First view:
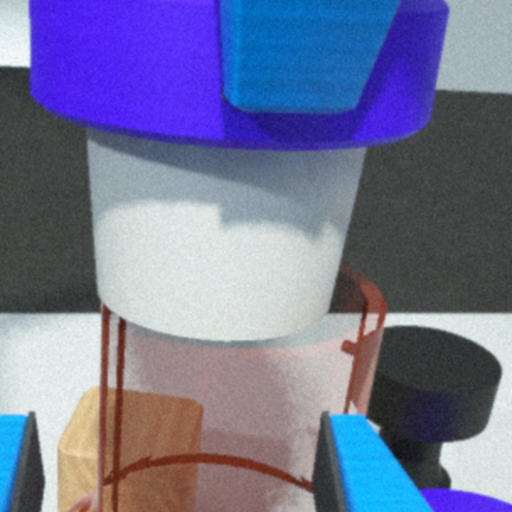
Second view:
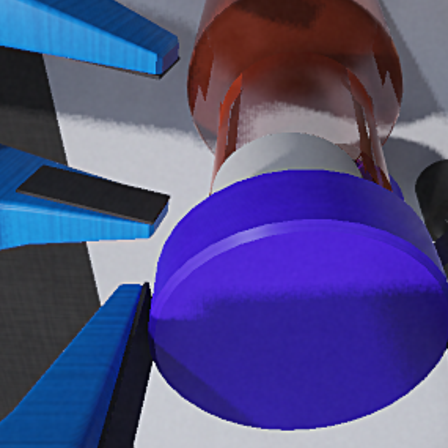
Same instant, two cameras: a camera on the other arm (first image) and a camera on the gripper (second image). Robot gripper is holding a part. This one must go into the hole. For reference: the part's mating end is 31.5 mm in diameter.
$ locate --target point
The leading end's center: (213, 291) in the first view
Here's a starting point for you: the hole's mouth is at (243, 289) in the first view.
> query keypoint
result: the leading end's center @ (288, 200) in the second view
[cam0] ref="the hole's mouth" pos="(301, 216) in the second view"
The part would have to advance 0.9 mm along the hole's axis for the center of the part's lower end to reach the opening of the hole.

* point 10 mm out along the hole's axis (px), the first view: (252, 214)
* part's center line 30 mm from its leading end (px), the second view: (301, 317)
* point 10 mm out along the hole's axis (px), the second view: (303, 250)
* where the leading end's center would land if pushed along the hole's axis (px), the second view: (288, 197)
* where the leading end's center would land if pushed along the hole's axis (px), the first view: (212, 298)

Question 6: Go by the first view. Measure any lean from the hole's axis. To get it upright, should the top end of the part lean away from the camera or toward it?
toward

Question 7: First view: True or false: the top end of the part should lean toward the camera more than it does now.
True

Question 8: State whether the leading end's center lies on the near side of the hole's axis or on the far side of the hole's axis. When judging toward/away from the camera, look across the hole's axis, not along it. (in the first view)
near side
